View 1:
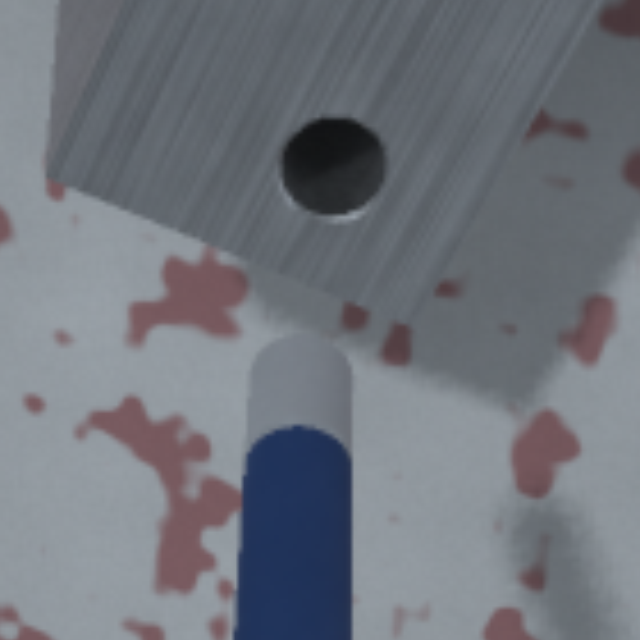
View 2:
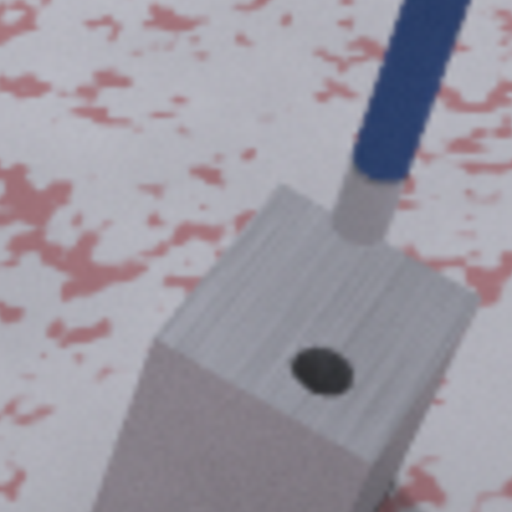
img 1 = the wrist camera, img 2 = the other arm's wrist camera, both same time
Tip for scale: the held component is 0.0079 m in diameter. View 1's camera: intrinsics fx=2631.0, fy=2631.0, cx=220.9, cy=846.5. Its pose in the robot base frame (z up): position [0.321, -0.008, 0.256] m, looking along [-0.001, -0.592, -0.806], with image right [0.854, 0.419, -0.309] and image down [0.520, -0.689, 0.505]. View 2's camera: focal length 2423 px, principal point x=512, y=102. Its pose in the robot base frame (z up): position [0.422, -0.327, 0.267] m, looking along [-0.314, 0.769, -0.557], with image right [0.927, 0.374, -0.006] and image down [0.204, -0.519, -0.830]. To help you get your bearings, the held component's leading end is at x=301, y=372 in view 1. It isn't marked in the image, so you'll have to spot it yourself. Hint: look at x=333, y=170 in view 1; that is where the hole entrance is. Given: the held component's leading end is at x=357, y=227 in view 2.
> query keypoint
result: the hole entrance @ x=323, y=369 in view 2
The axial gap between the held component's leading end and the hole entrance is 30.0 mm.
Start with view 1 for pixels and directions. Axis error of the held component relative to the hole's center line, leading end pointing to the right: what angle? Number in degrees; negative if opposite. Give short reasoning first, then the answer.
Leading end at x=301, y=372
20 mm back along its center line: x=296, y=527
If it were straight, that would be at x=312, y=520
The difference has a component of 16.3 px to the left
At about 14.28 px/mm, that's 16.3 / 14.28 = 1.1 mm
Its back end leans asin(1.1 / 20) = 3° that way, so its leading end points to the right
Answer: +3

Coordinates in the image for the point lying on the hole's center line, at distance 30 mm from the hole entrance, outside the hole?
x=352, y=354

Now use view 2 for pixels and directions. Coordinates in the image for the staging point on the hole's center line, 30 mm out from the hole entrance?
x=385, y=225

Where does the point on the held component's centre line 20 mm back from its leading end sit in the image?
x=394, y=122

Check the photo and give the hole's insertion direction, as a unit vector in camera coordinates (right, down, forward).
[-0.32, 0.70, 0.63]

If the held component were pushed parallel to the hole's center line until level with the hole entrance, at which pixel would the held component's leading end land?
x=296, y=372

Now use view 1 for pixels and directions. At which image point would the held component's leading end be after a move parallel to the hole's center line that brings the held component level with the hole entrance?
x=288, y=187
